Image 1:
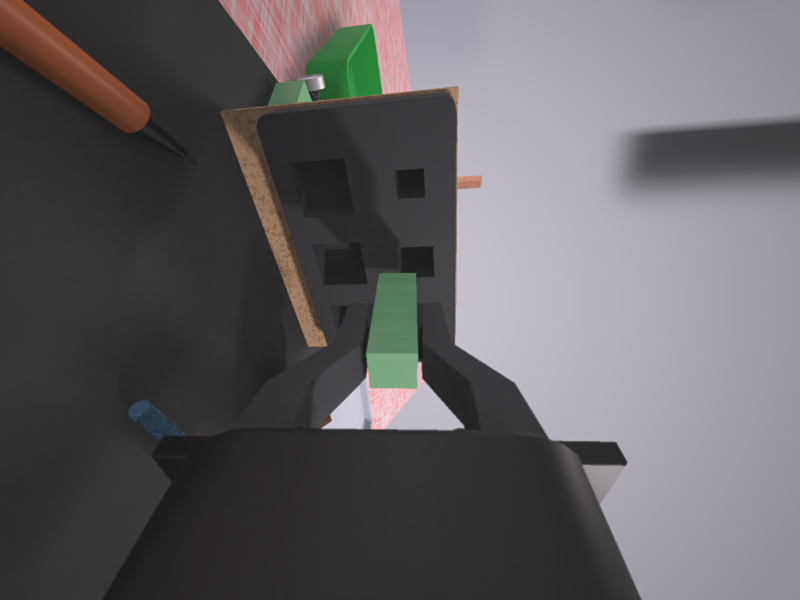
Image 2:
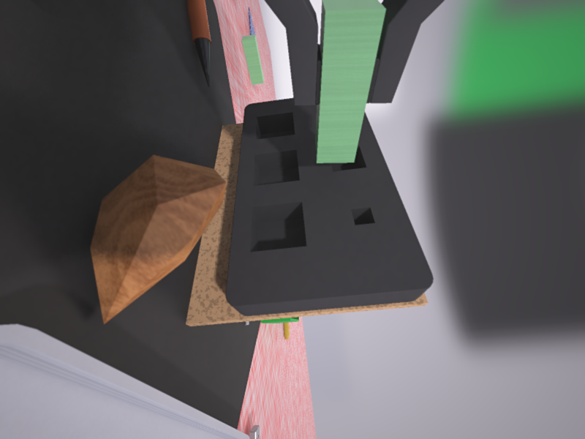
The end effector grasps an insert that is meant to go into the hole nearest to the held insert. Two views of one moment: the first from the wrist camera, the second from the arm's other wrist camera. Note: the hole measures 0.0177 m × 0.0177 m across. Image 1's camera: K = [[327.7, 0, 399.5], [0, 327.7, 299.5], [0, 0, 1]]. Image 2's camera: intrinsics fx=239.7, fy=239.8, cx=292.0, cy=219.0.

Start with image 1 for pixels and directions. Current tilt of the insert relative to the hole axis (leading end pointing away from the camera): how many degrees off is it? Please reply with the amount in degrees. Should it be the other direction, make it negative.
4.2

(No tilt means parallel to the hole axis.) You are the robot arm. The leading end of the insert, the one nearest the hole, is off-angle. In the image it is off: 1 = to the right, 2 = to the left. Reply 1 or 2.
2

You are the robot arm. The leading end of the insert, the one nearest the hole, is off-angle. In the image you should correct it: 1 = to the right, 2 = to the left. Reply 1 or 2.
1

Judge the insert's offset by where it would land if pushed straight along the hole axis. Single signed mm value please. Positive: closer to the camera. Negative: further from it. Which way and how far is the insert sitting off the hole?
-8.9

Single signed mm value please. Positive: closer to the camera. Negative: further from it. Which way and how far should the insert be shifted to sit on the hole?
8.9

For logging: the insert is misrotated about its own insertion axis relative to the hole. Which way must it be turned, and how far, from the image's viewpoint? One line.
counterclockwise 4.1 degrees

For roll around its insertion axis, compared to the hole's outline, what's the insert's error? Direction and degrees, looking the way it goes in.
Clockwise 4.1°
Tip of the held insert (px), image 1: [398, 288]
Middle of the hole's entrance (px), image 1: [416, 262]
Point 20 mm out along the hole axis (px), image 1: [413, 285]
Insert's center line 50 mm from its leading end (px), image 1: [393, 361]
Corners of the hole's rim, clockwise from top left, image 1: [396, 247], [433, 246], [434, 276], [400, 277]
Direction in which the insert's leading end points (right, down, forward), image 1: [0.03, -0.56, 0.83]
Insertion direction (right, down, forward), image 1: [0.10, -0.61, 0.78]
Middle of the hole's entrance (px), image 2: [346, 158]
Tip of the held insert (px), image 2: [333, 151]
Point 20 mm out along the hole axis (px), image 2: [349, 125]
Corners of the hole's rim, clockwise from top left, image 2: [328, 149], [359, 145], [366, 167], [332, 171]
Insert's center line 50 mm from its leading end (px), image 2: [349, 22]
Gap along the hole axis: 12.0 mm
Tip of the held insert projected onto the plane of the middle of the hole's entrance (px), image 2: [332, 169]
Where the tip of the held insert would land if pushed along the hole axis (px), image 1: [400, 275]
